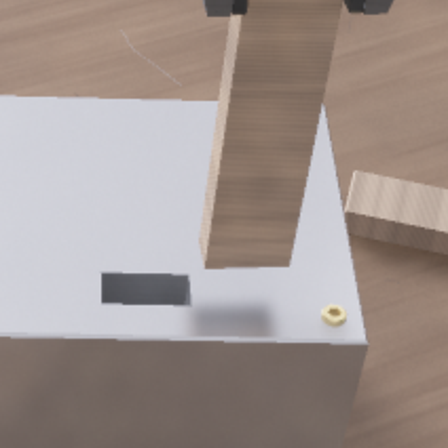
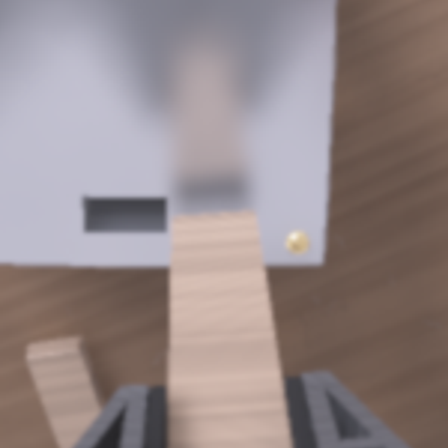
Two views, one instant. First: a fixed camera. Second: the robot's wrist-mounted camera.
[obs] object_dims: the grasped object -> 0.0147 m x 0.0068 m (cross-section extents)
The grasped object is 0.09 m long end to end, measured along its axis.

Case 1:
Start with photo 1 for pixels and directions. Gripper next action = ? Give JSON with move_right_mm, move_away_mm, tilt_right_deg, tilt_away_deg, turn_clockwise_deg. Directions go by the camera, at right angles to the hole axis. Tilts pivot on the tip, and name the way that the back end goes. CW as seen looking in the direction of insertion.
{"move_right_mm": -15.8, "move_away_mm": -3.7, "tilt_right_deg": 0, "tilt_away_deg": 0, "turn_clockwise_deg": 4}
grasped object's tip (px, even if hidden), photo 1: (243, 255)
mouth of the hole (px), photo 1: (145, 289)
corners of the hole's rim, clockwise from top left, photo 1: (100, 272), (189, 274), (191, 305), (101, 304)
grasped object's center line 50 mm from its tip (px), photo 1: (284, 19)
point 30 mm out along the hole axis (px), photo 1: (160, 159)
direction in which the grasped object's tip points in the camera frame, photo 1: [-0.04, 0.68, 0.74]
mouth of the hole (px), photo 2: (125, 215)
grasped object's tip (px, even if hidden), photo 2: (214, 229)
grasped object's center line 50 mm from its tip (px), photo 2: (226, 400)
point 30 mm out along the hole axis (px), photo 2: (115, 300)
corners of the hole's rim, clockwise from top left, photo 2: (82, 196), (167, 196), (167, 233), (83, 232)
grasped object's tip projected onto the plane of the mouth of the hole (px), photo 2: (213, 209)
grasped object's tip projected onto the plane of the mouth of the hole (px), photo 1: (238, 286)
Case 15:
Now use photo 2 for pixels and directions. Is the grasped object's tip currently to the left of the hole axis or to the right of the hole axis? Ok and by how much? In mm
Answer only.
right, 16 mm
